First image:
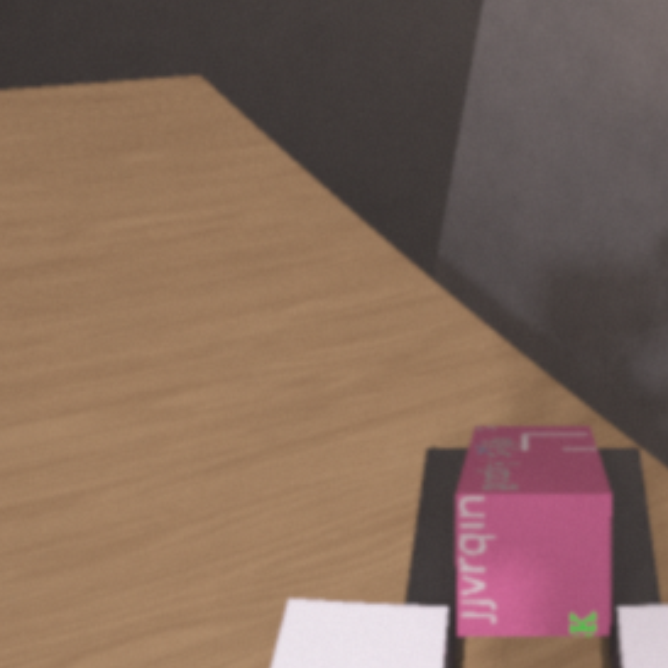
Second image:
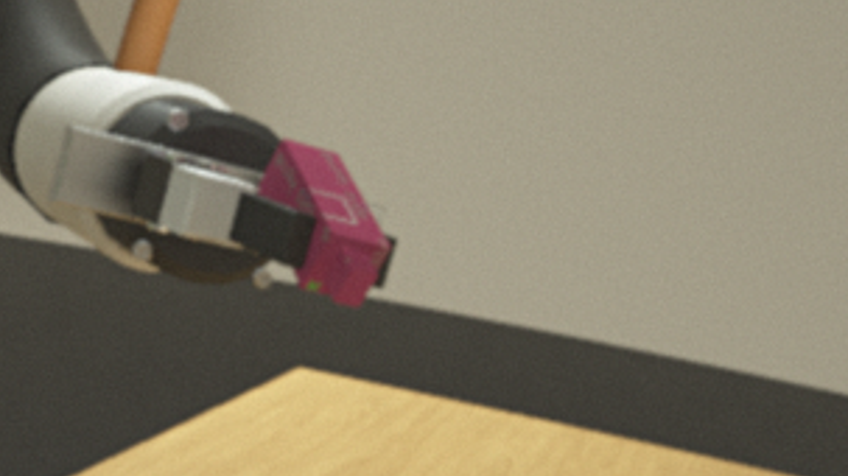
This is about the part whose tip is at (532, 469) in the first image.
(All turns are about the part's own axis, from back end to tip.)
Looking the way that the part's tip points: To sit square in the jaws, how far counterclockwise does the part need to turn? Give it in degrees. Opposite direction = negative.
0
